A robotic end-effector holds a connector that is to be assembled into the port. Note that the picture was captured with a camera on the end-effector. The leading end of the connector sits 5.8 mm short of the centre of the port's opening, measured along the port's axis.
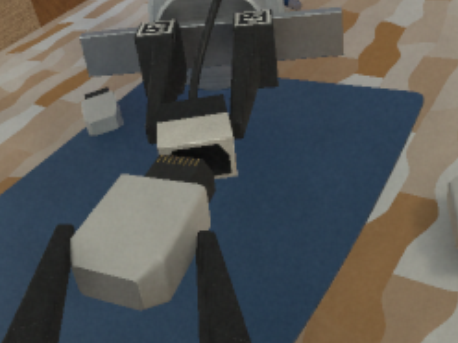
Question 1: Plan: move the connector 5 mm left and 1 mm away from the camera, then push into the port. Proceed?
No. That move goes the wrong way. Swing the connector's tail end 24° right, pivoting on its leading end. Move the connector 5 mm right and 1 mm away from the camera. Then guide it straight in.
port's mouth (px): (198, 162)
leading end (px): (183, 171)
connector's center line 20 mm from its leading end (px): (156, 214)
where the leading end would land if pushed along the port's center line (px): (182, 160)
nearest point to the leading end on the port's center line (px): (199, 173)
